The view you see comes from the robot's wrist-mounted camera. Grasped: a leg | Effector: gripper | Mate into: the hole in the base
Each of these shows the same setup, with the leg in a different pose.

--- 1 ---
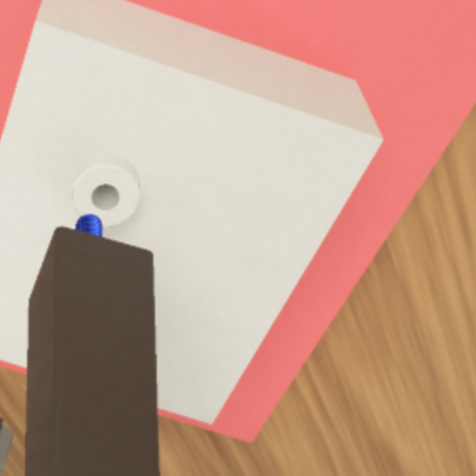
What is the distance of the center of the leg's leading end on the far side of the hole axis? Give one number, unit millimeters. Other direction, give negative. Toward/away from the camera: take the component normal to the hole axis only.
0.8

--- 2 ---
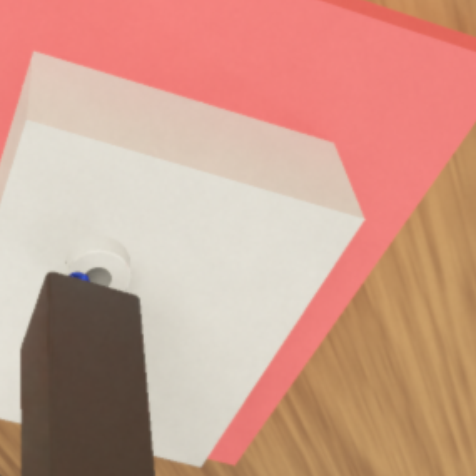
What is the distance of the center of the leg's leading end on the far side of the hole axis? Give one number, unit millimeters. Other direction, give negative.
-1.9

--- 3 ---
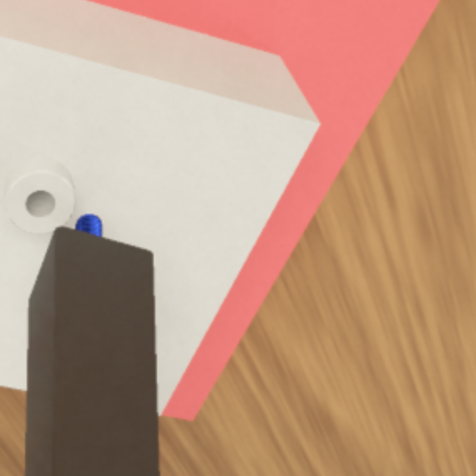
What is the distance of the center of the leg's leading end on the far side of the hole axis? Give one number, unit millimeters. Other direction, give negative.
6.6

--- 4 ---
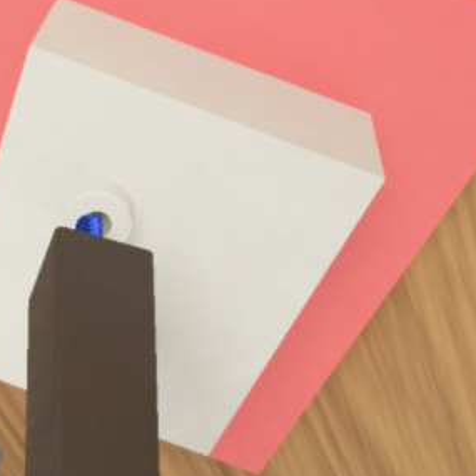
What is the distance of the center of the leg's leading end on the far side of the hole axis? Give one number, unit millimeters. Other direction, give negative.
-2.3
